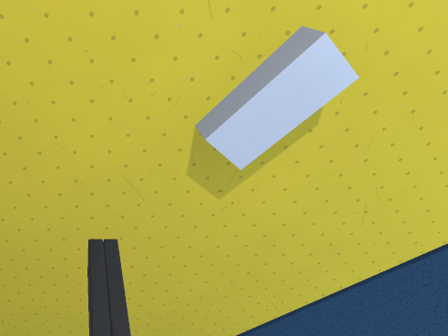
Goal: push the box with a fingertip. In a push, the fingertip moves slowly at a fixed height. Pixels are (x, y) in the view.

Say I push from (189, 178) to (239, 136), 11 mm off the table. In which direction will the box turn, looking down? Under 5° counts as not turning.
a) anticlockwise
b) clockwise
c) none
c
